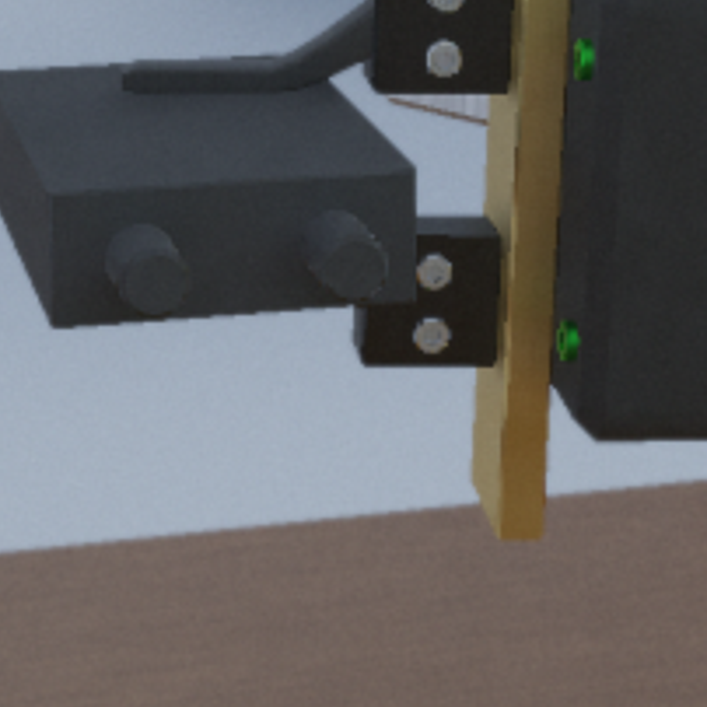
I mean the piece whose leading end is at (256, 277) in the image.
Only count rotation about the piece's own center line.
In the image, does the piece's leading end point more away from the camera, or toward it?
Toward
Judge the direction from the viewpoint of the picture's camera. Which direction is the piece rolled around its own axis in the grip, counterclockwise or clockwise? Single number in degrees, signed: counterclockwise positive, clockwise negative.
+3
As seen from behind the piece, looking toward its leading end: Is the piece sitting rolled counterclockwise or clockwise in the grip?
Clockwise
